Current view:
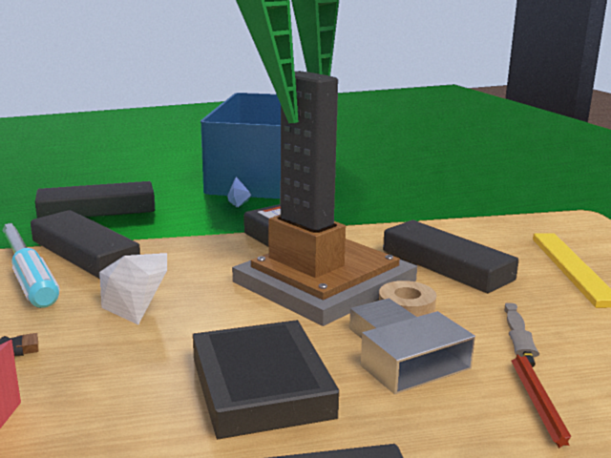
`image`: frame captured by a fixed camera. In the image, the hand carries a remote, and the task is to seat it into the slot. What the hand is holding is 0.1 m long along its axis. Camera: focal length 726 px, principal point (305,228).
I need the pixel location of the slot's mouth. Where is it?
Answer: (306,221)

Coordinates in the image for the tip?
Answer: (306,221)

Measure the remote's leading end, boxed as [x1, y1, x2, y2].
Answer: [281, 212, 332, 231]

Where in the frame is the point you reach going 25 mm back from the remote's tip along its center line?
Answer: (307,186)

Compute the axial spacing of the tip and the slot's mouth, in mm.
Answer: 0.2

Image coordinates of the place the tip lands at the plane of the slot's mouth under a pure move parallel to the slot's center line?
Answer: (306,221)

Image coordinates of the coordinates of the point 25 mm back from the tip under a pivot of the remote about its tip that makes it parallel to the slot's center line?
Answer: (307,186)
